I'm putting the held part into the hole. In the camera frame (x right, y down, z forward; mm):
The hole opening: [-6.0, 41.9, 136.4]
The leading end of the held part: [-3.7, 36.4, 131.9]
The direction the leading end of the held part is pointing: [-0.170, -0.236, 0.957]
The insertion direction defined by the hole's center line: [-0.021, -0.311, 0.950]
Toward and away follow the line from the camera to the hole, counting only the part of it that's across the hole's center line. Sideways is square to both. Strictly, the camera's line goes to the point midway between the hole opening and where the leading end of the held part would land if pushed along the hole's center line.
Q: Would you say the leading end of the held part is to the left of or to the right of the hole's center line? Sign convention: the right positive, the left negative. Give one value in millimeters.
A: +2.0
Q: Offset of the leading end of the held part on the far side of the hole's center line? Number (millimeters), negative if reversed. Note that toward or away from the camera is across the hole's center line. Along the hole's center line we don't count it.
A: -6.6
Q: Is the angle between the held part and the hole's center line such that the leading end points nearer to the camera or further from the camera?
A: further
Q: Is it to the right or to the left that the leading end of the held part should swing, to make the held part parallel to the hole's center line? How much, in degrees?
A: 8.4° right
